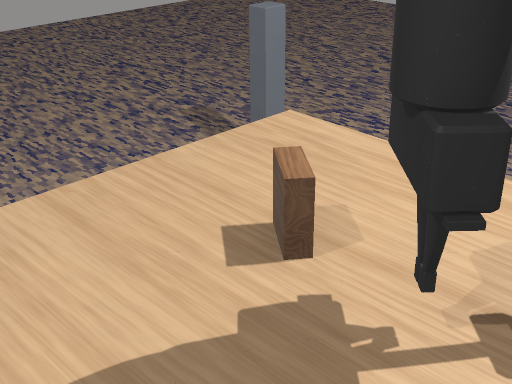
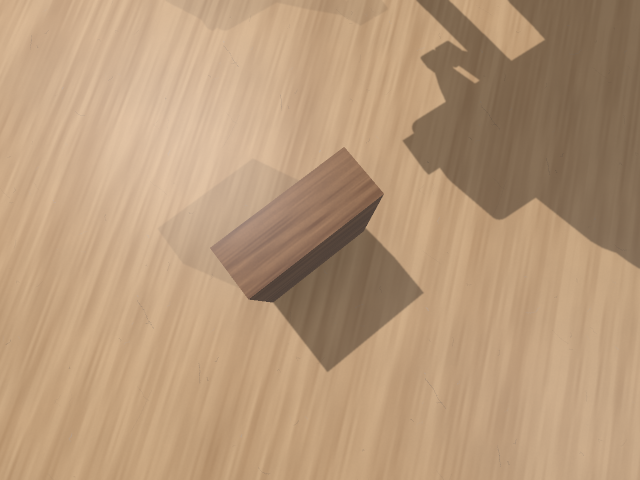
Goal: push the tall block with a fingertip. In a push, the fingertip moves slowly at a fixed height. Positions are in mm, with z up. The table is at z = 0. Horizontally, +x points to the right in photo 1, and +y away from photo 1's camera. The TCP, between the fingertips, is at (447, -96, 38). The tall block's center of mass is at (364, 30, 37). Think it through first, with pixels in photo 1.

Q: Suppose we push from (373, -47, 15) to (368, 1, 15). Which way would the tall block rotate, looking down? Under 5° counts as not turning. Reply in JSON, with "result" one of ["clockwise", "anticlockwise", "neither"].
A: Center of mass: (292, 201)
Path: (309, 273) to (298, 240)
The line of the push goes through the center of mass.
That leaves almost no lever to turn it.
Answer: {"result": "neither"}
